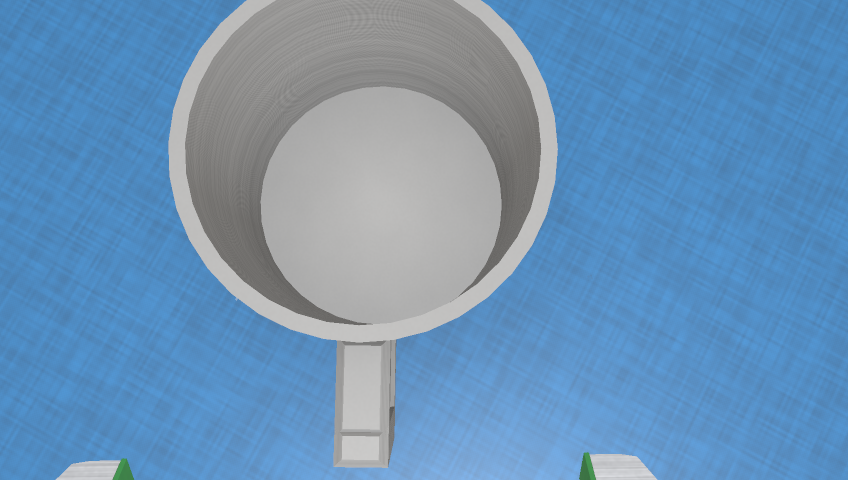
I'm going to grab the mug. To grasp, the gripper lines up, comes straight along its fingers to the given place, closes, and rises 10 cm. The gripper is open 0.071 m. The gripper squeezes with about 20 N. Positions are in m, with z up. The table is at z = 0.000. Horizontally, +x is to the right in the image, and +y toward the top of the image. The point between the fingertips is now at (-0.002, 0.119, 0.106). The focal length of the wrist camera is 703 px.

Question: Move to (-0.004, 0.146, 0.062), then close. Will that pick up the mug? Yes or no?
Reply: Yes
